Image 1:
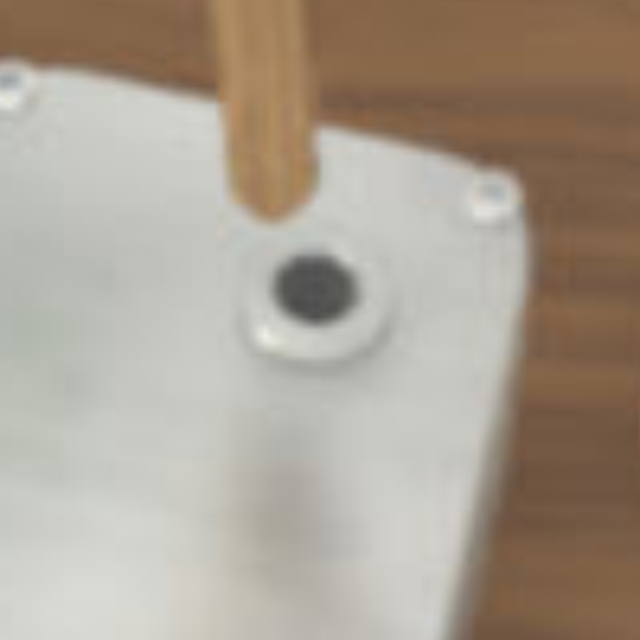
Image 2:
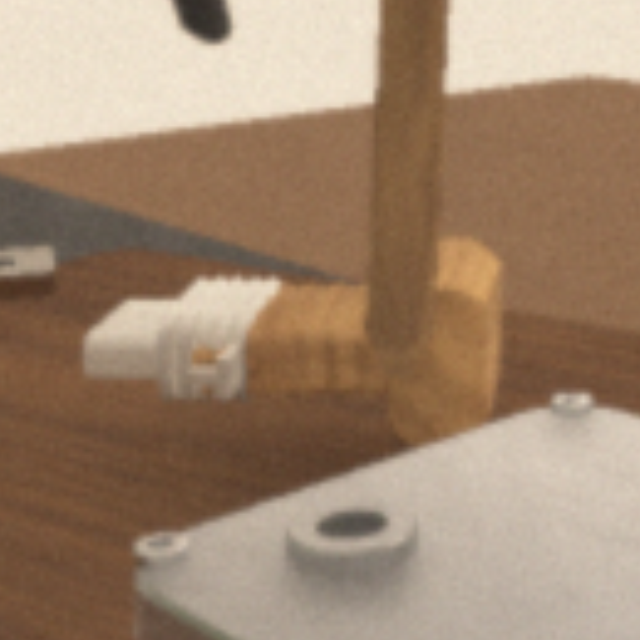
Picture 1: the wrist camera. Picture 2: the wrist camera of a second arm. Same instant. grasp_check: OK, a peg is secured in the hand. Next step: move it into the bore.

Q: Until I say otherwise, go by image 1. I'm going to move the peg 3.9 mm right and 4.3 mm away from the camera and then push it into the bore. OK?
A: Not yet. Swing the peg's top 2.1° right and 2.9° away from the camera, pivoting on its lower end. Then make that move, and slide it straight in.
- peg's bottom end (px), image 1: [274, 209]
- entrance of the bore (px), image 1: [316, 286]
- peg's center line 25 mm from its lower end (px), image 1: [263, 31]
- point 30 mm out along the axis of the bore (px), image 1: [321, 83]
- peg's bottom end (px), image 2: [398, 371]
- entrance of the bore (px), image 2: [351, 523]
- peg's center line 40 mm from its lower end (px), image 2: [413, 34]
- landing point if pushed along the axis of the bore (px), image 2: [400, 516]
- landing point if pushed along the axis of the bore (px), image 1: [274, 324]
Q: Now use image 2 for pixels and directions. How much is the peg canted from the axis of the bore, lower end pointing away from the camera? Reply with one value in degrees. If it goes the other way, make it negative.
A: -1.0
